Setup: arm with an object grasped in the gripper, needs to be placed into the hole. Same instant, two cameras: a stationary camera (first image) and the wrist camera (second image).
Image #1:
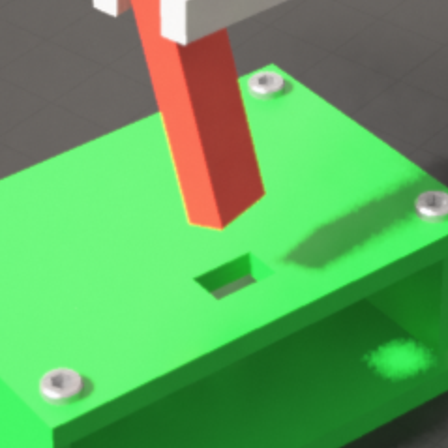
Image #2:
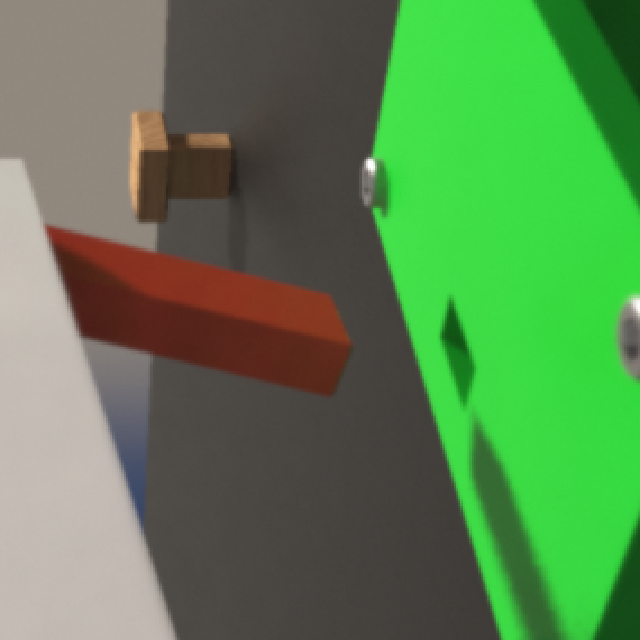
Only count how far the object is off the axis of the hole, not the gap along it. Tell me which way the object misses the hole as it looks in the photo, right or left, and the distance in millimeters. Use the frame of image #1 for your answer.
Left, 0.7 millimeters
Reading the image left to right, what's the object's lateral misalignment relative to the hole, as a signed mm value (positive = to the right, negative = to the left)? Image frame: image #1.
-0.7 mm
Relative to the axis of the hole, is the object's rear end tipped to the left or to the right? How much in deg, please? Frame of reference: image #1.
12 degrees left
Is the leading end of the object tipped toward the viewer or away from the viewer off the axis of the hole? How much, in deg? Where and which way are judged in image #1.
10 degrees toward
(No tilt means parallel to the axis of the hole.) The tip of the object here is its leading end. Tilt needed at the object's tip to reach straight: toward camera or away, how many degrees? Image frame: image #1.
Away, 10°
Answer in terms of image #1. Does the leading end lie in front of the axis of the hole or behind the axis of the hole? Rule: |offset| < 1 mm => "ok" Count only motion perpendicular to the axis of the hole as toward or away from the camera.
ok
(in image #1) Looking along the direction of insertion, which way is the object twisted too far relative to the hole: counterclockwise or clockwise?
counterclockwise
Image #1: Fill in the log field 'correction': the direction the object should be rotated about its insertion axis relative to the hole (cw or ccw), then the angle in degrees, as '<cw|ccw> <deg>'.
cw 16
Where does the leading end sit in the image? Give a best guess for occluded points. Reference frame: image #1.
(228, 211)
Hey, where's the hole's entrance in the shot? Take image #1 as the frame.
(234, 275)
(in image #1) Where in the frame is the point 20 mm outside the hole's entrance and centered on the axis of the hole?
(233, 167)
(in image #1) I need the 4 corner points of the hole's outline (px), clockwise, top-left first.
(191, 278), (249, 251), (276, 272), (217, 301)
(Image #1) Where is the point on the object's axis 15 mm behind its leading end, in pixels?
(206, 120)
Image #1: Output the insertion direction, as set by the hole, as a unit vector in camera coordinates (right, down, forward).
[0.05, 0.83, 0.55]
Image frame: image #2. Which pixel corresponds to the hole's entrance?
(457, 352)
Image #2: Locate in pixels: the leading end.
(334, 346)
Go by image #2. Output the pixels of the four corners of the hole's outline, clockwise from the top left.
(450, 292), (476, 368), (464, 413), (439, 337)
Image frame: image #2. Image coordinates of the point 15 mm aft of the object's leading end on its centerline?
(196, 312)
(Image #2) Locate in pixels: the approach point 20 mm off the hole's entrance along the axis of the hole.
(263, 352)
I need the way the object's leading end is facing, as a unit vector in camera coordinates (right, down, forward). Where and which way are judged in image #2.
[0.96, 0.25, 0.11]
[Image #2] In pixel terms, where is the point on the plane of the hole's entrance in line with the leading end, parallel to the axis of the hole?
(455, 345)
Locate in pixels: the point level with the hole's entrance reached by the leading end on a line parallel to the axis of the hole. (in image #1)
(229, 278)
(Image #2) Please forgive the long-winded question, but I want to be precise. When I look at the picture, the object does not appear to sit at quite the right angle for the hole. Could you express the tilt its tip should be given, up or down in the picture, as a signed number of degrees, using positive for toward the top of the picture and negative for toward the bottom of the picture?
+13°
